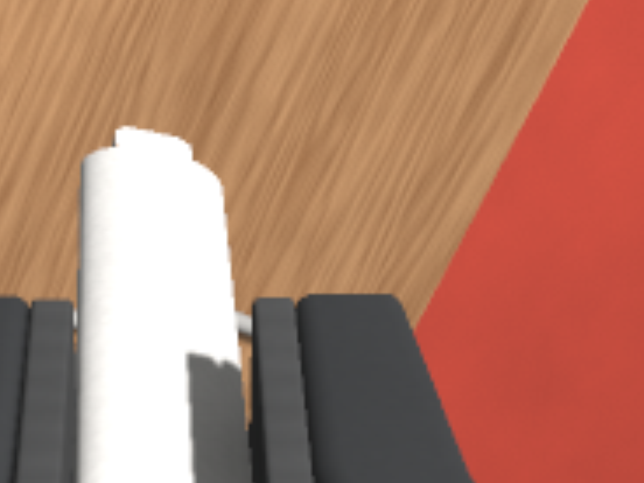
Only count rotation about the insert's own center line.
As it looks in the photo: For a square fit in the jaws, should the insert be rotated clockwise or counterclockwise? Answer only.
counterclockwise
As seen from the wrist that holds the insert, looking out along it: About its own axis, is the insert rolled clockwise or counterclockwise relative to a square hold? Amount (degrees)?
clockwise, 14°
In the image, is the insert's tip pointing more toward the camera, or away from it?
away
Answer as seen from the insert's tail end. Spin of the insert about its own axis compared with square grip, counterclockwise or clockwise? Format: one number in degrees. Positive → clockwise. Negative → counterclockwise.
14
